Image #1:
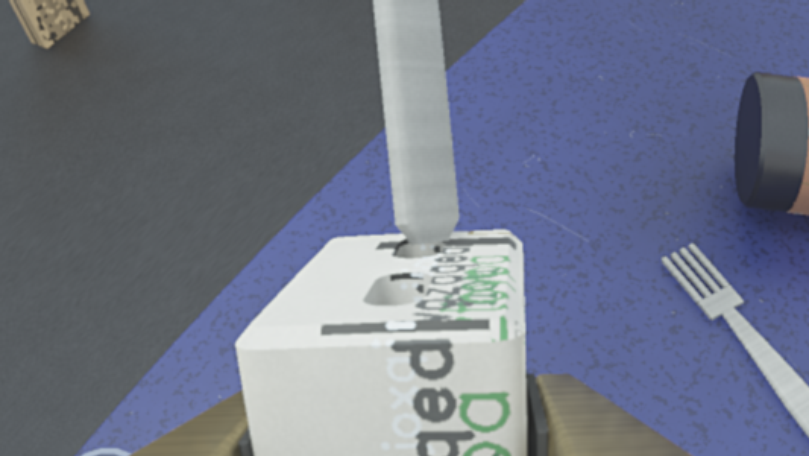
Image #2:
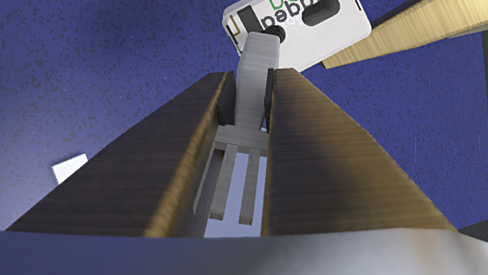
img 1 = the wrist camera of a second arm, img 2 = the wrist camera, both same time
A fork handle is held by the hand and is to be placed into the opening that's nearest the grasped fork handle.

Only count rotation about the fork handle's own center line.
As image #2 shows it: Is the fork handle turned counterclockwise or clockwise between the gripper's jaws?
Clockwise

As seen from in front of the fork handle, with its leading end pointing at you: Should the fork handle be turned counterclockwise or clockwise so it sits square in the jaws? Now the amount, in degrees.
14° clockwise

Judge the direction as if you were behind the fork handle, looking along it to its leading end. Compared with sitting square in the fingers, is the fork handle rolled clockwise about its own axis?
Yes

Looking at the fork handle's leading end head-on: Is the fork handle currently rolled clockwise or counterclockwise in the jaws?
Counterclockwise
